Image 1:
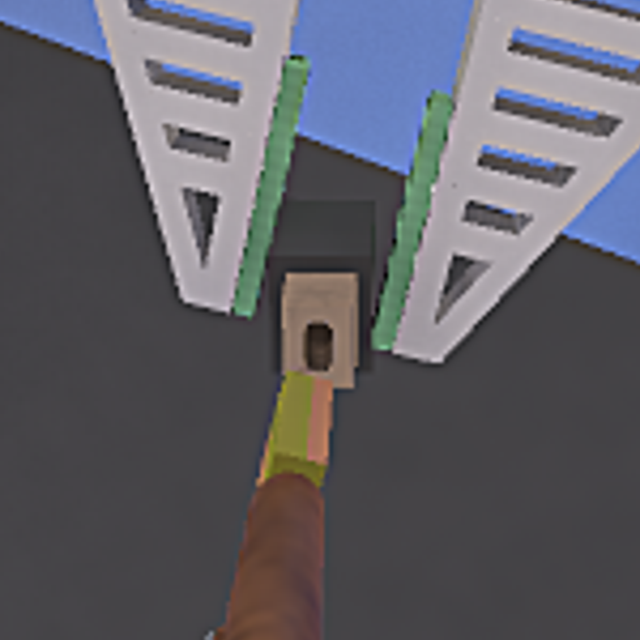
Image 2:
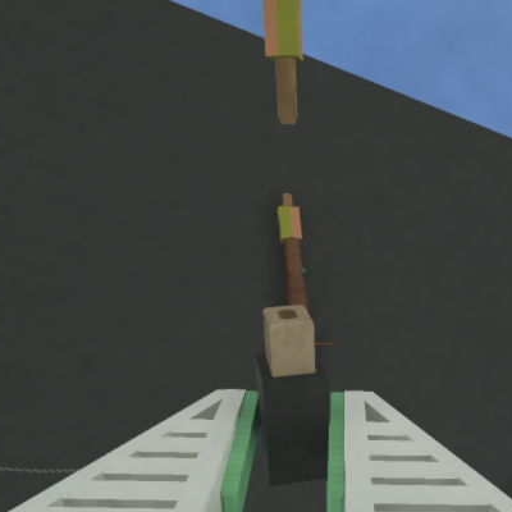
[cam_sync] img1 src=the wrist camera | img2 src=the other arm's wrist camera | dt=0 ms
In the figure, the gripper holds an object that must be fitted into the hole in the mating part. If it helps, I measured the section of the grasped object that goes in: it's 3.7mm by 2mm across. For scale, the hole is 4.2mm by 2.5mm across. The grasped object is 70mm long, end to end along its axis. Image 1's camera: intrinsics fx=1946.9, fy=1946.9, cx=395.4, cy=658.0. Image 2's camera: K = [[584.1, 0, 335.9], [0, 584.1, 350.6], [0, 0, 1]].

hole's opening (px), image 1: (318, 347)
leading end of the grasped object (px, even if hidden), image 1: (300, 389)
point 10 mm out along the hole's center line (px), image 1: (313, 392)
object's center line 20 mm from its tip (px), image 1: (286, 511)
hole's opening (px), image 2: (287, 313)
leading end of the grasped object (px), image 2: (288, 123)
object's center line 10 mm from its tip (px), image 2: (283, 22)
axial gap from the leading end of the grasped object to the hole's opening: 24 mm
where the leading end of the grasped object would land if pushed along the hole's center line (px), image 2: (296, 328)
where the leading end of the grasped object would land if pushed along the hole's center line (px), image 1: (313, 276)

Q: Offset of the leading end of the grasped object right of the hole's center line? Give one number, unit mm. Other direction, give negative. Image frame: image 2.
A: 1

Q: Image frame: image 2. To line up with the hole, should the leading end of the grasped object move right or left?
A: left

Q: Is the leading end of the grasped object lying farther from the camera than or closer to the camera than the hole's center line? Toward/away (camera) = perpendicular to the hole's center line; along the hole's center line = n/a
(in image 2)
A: closer

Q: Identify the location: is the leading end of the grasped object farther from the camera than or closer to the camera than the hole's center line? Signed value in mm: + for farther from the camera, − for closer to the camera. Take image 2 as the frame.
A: -6
